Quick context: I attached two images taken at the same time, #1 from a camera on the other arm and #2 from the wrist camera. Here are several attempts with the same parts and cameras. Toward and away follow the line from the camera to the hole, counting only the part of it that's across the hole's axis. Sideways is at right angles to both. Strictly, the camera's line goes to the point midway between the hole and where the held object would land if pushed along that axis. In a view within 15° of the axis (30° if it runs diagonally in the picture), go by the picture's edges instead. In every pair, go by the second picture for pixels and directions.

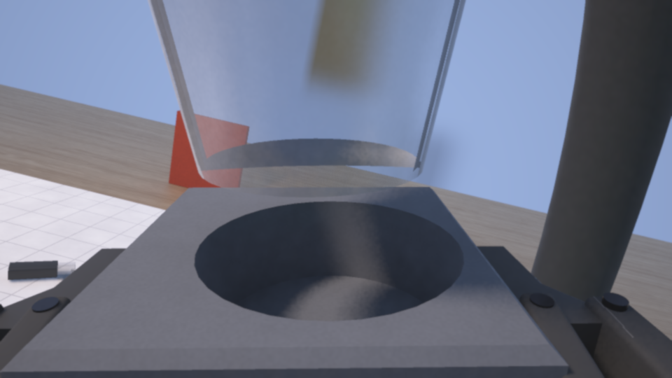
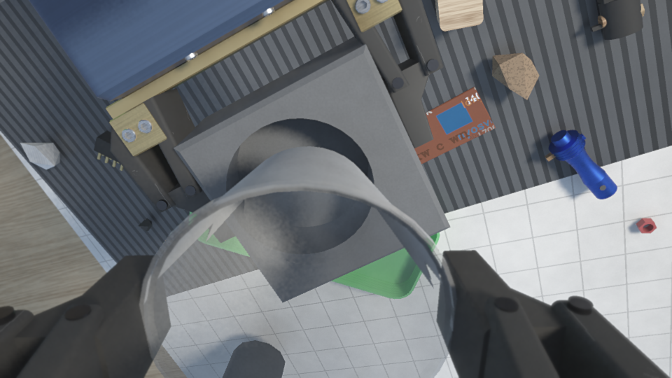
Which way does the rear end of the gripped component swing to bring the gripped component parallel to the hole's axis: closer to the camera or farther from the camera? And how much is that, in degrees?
0 degrees
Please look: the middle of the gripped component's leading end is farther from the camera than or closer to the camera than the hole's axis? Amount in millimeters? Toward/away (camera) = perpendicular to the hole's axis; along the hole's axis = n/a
Closer, 1 mm
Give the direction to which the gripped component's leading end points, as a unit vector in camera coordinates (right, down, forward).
[-0.03, -0.39, 0.92]
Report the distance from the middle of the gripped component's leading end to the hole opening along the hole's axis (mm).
20 mm

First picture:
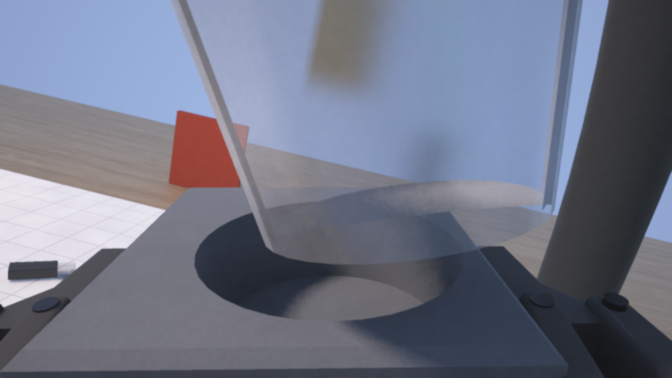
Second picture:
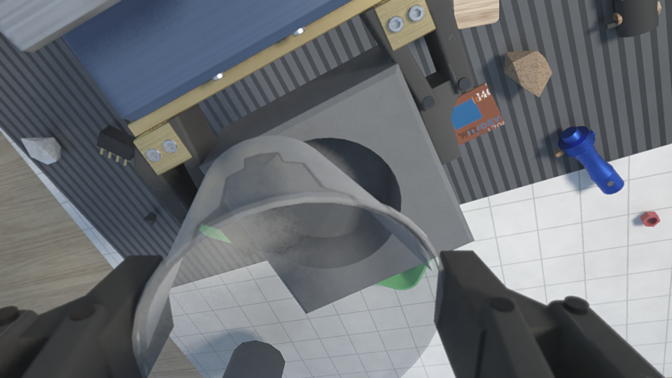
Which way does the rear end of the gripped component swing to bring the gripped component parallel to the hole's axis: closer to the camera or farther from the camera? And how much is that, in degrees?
Closer, 2 degrees
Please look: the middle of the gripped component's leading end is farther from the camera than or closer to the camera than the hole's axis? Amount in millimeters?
Closer, 12 mm
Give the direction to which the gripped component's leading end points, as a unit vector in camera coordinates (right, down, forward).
[-0.25, -0.48, 0.84]
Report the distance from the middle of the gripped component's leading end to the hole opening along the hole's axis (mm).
16 mm

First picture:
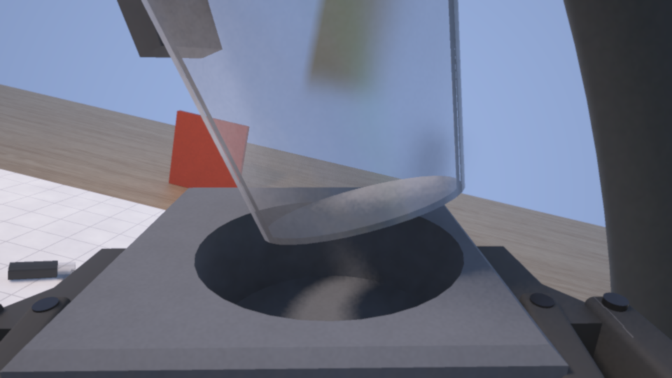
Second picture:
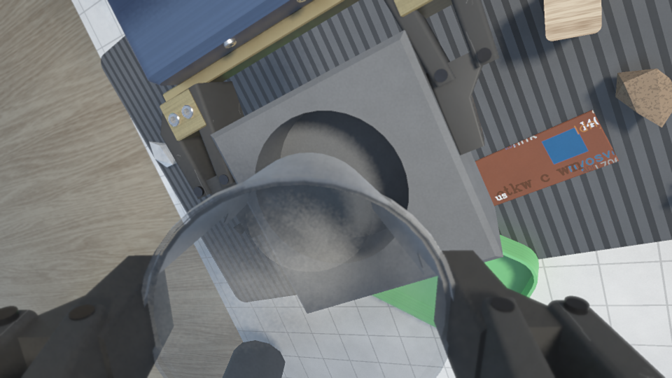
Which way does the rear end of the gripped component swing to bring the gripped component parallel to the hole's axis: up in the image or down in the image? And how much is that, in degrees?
Up, 1 degree
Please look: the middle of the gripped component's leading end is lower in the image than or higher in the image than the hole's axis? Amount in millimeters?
Lower, 8 mm
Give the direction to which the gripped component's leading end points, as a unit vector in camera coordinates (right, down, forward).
[-0.03, -0.35, 0.94]
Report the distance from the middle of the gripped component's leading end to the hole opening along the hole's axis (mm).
8 mm

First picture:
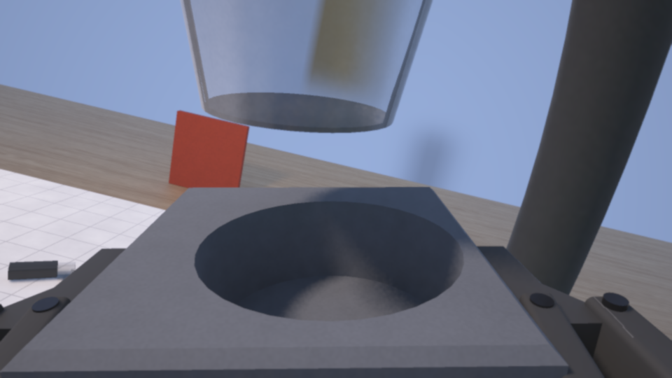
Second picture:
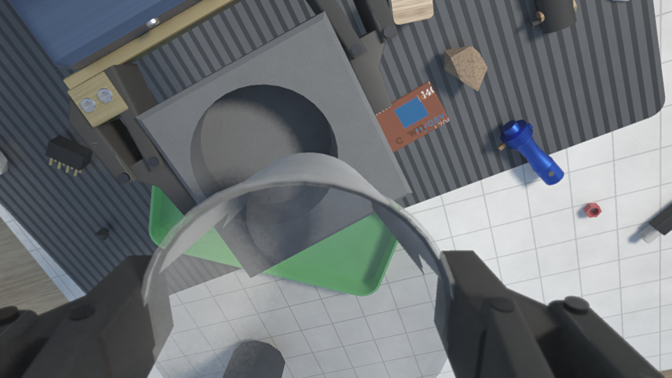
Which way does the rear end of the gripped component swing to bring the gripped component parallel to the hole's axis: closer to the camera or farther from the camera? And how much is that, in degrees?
0 degrees
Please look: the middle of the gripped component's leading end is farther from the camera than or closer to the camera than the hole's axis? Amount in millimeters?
Farther, 15 mm
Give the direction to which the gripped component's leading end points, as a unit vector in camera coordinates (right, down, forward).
[-0.03, -0.35, 0.94]
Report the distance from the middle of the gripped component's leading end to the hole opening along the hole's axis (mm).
30 mm

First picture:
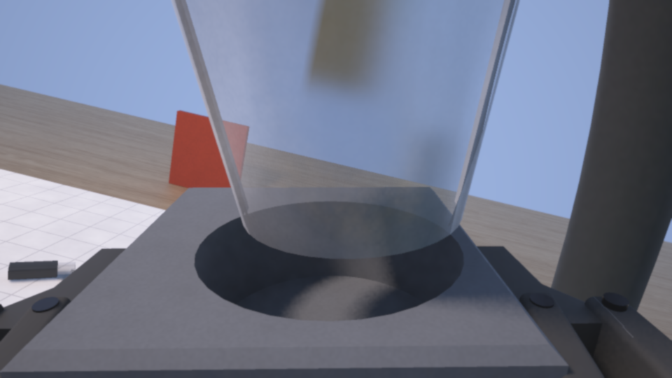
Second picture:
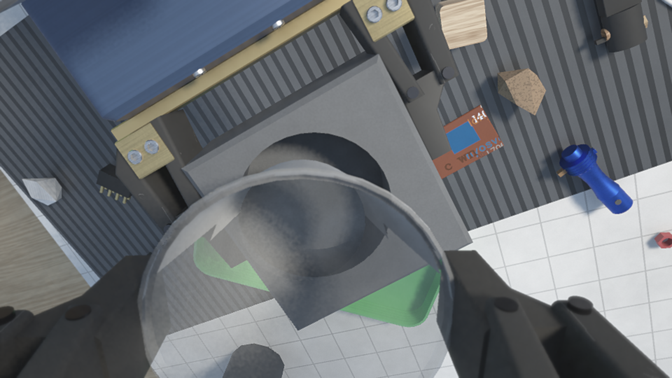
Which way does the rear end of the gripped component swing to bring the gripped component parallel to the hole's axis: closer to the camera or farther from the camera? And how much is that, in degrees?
Farther, 2 degrees
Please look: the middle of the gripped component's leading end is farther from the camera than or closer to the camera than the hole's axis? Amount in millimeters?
Farther, 2 mm
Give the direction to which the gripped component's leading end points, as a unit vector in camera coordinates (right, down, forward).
[-0.07, -0.29, 0.95]
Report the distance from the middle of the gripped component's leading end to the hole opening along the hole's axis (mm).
10 mm

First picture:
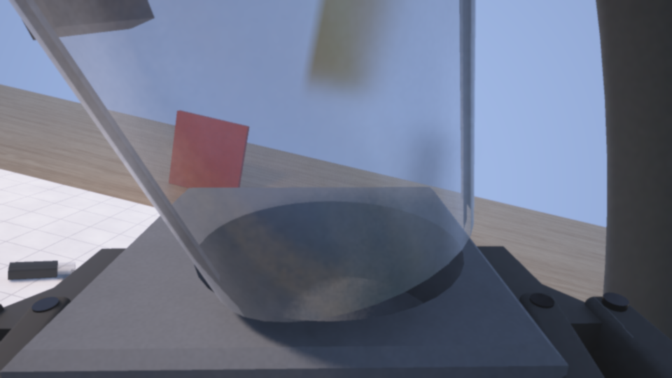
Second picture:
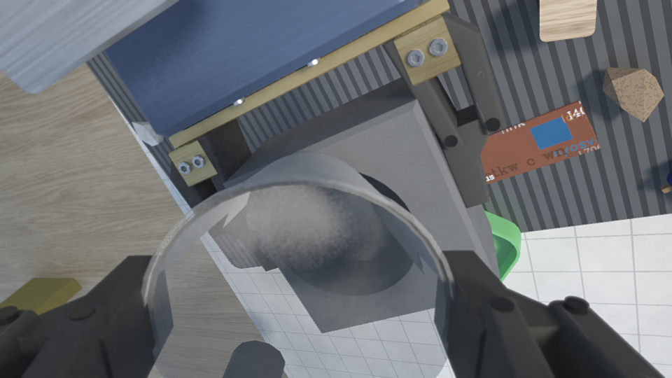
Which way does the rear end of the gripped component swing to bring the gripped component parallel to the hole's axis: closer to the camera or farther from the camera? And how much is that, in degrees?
Farther, 13 degrees
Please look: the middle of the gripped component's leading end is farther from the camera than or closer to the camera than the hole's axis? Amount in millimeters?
Closer, 11 mm
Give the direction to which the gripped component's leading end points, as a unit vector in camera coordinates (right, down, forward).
[-0.03, -0.35, 0.94]
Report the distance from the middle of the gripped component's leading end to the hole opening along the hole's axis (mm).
10 mm
